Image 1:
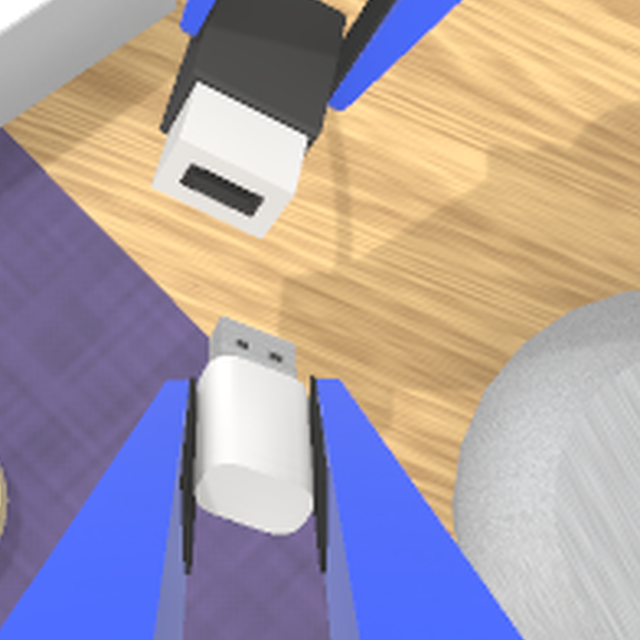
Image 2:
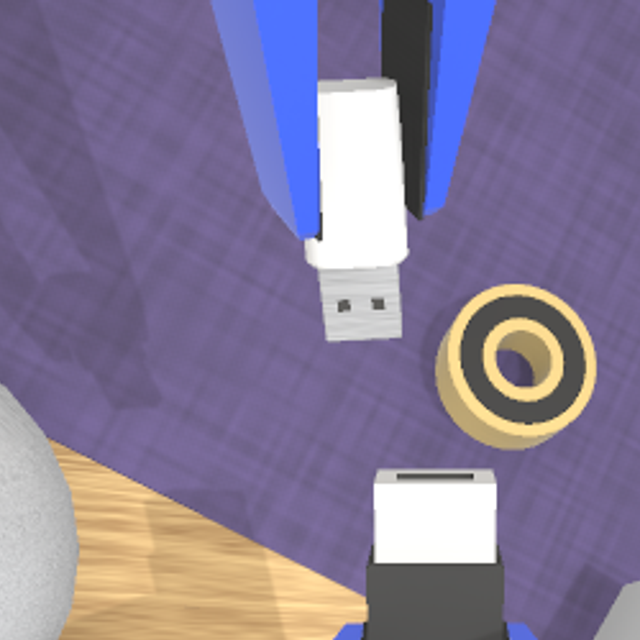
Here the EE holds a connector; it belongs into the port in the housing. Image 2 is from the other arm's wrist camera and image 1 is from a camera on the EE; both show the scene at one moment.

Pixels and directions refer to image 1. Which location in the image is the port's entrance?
(222, 190)
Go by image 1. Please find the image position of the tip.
(252, 340)
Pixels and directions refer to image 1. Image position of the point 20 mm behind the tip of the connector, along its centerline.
(253, 424)
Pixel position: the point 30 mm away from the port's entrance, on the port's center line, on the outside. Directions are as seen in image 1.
(179, 339)
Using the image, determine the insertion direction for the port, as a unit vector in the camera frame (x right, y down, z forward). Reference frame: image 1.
[0.17, -0.80, 0.57]
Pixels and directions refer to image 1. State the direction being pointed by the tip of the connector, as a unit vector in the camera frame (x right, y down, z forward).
[-0.02, -0.62, 0.79]
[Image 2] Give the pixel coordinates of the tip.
(364, 334)
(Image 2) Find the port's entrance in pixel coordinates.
(435, 476)
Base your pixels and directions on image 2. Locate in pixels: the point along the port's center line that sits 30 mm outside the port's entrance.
(435, 283)
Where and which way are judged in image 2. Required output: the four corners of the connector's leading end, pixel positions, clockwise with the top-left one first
(328, 331), (402, 327), (402, 338), (326, 342)
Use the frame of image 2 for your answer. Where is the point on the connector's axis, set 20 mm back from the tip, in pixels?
(352, 202)
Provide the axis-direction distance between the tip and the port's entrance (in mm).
22
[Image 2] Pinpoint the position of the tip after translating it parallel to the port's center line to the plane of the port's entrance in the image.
(368, 473)
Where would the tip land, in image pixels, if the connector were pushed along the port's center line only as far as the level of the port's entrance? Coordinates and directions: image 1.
(277, 232)
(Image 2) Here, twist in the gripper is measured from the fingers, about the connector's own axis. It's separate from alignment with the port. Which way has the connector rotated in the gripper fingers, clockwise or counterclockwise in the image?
Clockwise
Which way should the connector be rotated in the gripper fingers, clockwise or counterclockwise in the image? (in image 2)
Counterclockwise
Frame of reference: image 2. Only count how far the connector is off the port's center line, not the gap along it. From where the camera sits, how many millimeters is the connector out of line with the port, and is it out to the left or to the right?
11 mm, to the left
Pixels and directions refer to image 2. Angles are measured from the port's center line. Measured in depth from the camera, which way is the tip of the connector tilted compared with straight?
Away from the camera
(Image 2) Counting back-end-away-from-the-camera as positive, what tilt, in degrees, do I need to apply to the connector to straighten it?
19.6 degrees
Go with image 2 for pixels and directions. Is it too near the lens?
No
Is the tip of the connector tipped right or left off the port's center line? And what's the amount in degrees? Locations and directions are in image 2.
3.1° right
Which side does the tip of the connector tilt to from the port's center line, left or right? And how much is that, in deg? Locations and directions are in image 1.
7.3° left
